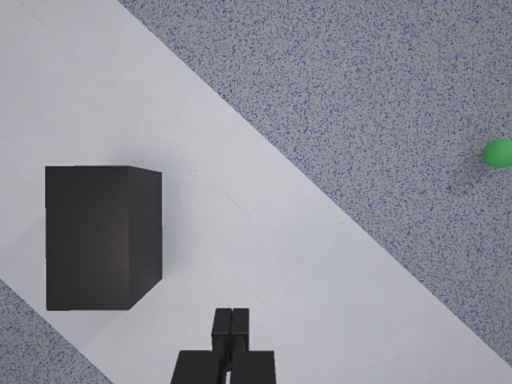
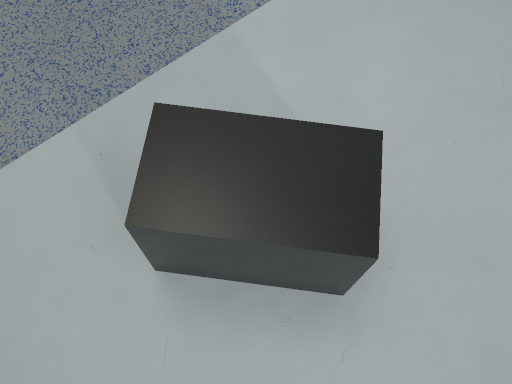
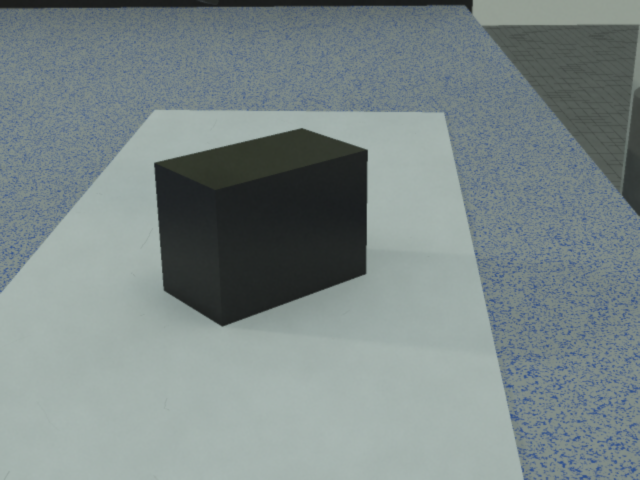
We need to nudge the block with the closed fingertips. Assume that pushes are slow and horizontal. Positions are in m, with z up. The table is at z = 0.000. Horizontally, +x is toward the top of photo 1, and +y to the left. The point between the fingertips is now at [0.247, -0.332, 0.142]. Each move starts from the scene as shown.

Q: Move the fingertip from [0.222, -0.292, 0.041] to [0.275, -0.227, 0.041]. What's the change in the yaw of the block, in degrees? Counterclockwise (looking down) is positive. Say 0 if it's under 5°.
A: -26

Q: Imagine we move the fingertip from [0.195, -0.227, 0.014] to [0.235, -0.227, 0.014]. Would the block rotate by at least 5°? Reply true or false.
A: false
